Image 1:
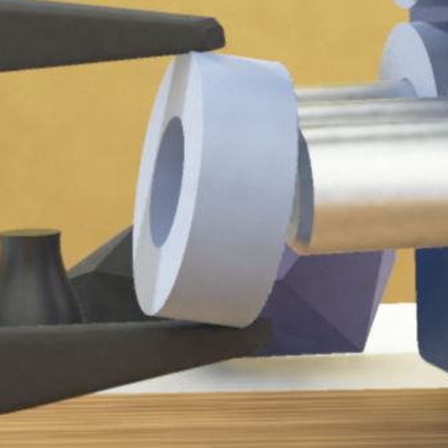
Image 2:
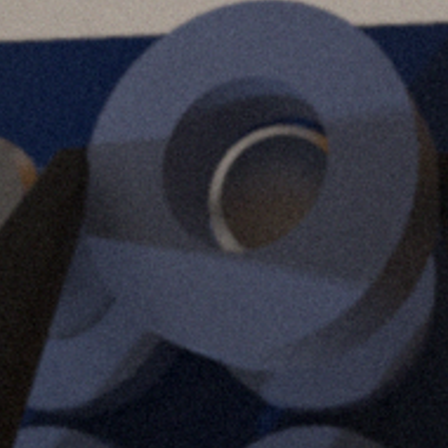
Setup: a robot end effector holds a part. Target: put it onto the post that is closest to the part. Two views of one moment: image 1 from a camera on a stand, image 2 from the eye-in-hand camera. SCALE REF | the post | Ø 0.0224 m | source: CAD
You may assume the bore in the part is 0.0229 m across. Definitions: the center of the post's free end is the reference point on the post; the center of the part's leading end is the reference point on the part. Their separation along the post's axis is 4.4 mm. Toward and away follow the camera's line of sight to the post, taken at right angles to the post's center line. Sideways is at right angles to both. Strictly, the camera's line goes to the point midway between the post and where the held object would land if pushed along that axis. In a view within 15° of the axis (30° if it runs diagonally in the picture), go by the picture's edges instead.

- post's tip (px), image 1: x=286, y=190
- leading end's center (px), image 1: x=259, y=195
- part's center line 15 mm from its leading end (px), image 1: x=175, y=183
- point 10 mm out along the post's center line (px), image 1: x=229, y=193
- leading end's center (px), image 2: x=281, y=194
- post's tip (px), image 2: x=281, y=194
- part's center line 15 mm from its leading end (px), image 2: x=247, y=163
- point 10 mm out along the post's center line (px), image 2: x=272, y=174
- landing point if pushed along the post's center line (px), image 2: x=285, y=202
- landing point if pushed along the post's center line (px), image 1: x=284, y=193
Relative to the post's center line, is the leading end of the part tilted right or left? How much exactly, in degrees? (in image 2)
right, 10°
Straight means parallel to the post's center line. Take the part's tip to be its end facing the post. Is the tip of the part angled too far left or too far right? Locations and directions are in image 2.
Too far right
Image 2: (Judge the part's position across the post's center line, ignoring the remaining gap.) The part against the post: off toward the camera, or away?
toward the camera
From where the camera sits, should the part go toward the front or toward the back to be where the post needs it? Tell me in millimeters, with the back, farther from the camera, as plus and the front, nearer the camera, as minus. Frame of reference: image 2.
+1.3 mm
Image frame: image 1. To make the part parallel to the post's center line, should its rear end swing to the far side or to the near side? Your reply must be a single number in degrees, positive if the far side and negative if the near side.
+1
